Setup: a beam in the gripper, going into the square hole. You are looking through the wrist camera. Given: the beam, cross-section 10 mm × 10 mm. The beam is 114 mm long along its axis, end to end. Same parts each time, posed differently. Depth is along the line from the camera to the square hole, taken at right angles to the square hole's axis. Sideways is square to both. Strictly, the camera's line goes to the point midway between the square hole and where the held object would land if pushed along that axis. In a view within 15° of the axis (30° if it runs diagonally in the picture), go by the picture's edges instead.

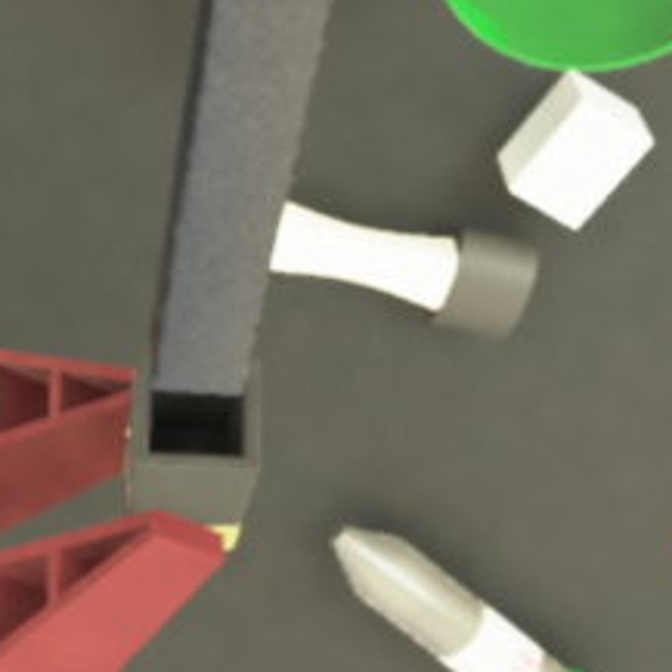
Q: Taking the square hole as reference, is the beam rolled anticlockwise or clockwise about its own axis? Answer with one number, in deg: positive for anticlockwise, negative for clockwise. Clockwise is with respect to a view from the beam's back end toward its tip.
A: 1
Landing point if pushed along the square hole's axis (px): (189, 394)

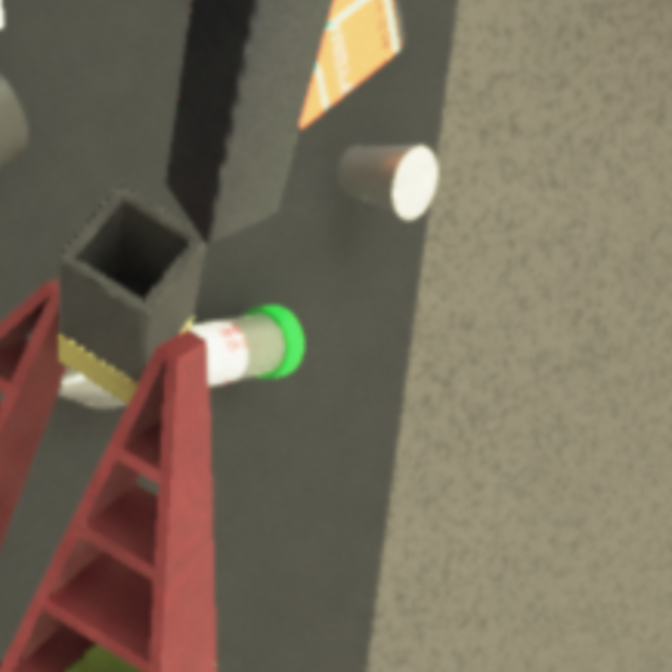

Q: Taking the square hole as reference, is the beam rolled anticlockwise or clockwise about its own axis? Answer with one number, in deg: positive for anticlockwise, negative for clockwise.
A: -26
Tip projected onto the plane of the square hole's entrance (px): (204, 285)

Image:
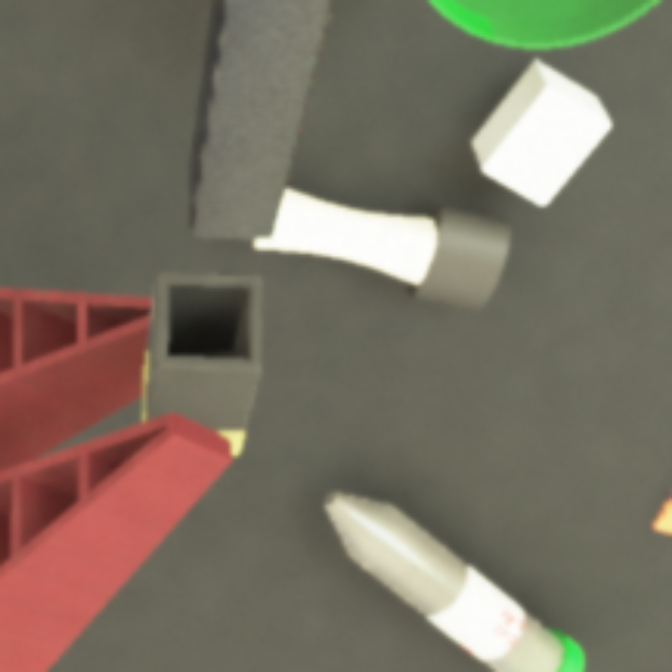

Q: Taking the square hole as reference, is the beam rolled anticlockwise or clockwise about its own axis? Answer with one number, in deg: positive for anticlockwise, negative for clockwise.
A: 0
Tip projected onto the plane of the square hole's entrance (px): (208, 319)

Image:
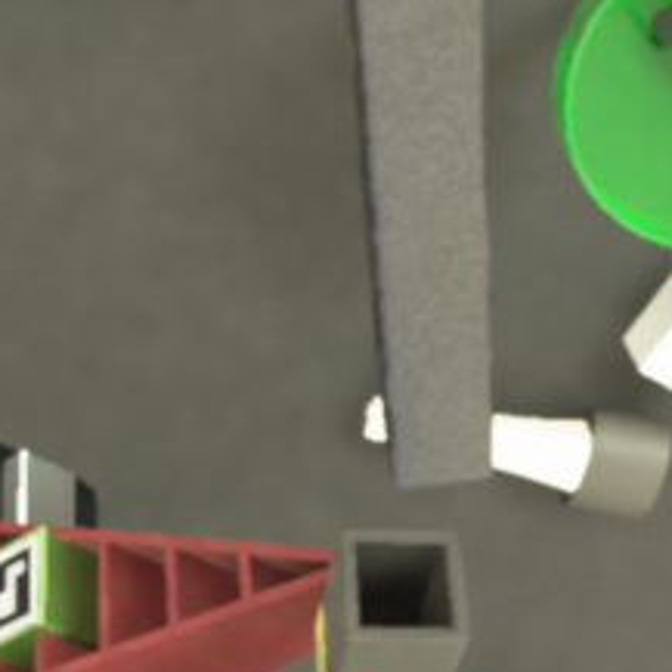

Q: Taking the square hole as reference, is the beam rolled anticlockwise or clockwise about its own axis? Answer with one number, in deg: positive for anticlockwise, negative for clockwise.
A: 3
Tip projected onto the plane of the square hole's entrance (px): (397, 570)

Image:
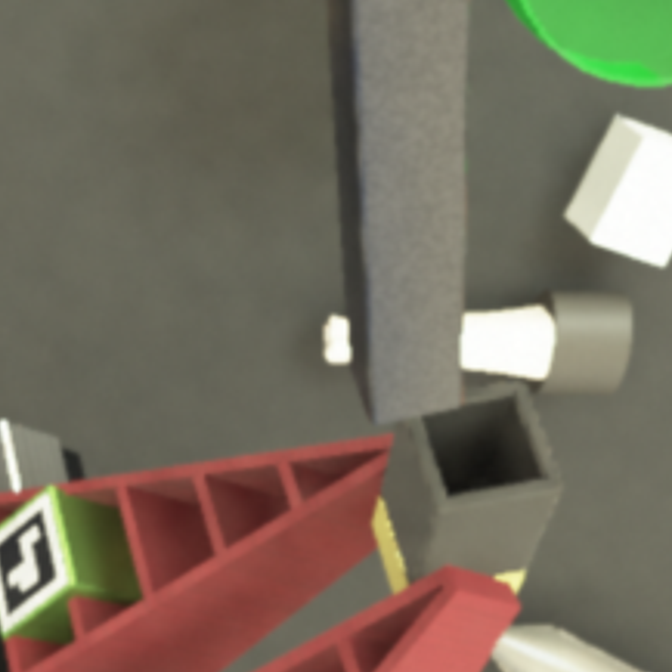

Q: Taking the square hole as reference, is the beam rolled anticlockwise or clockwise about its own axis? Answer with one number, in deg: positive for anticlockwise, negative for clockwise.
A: 0
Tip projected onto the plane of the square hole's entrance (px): (395, 423)

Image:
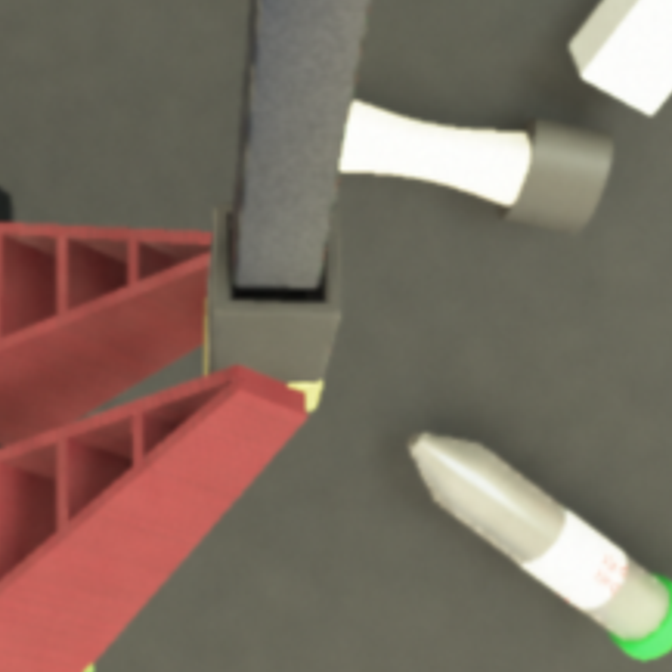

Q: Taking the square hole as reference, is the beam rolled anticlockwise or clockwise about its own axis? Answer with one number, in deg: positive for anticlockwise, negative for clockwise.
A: 0
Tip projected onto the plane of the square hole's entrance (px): (274, 256)

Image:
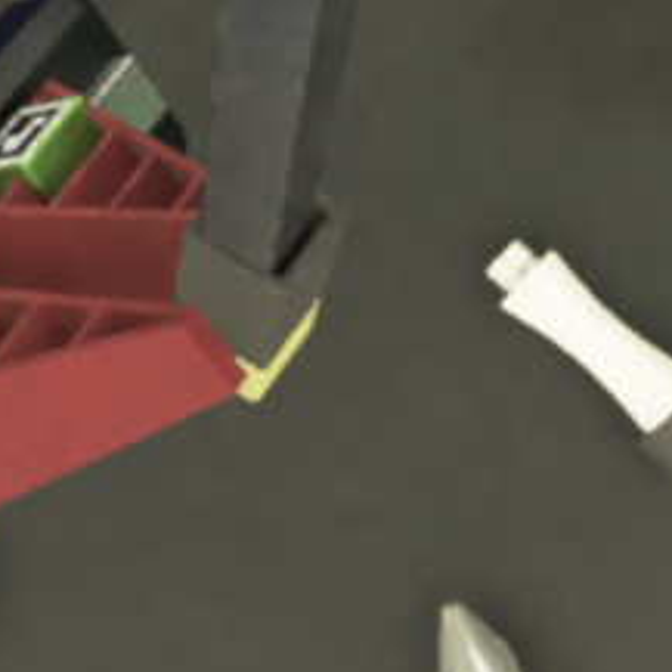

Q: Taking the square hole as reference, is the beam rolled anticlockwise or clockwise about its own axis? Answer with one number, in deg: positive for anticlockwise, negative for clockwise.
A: 2
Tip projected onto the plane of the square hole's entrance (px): (253, 235)

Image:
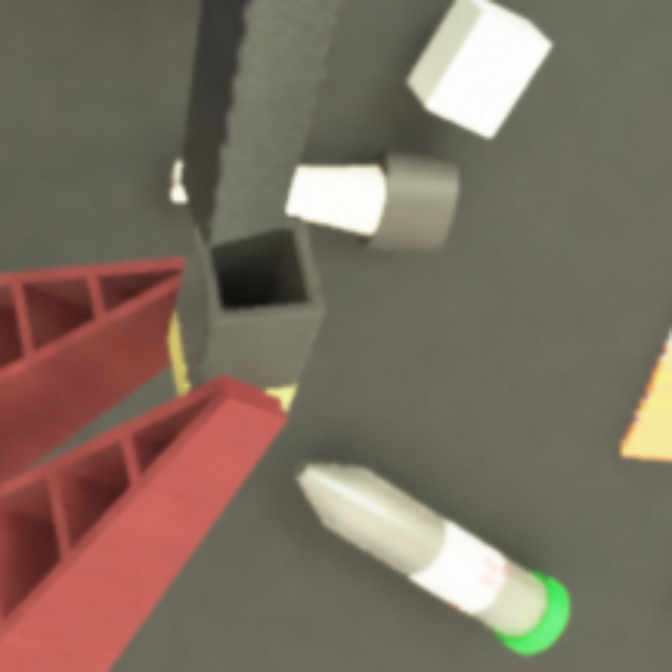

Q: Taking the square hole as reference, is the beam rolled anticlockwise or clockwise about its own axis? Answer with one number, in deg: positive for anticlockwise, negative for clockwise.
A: 11
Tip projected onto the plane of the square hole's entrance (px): (218, 254)
